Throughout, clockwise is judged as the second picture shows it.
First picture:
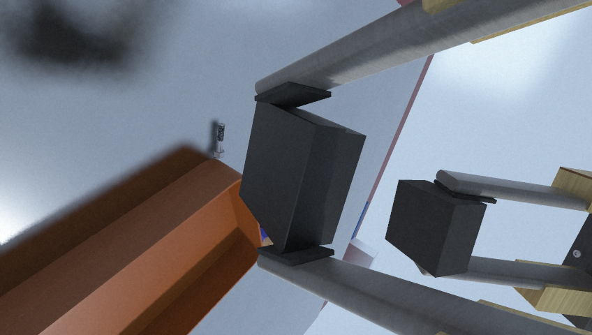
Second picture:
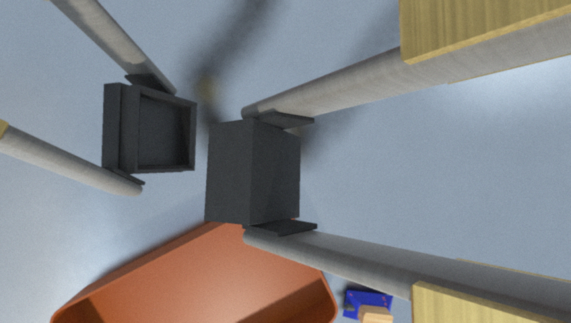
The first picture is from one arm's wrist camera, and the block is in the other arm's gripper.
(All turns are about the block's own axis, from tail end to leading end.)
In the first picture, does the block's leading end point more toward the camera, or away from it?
Toward
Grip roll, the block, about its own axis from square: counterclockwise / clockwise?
Clockwise
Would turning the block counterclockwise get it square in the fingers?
Yes
